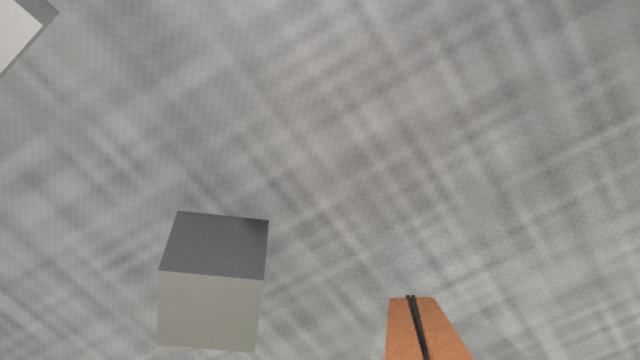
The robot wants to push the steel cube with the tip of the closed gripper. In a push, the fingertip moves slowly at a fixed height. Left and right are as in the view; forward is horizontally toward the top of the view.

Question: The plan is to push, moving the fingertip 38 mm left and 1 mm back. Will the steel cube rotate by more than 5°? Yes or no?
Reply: Yes
